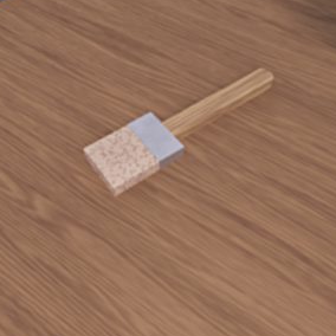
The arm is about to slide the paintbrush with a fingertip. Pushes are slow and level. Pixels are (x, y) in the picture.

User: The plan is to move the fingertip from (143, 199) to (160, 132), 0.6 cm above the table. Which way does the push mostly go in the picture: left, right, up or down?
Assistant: up

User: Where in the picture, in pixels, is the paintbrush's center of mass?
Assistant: (171, 130)

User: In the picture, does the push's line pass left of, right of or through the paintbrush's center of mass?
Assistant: Left of it

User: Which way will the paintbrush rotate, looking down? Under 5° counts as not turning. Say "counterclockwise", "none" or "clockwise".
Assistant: clockwise
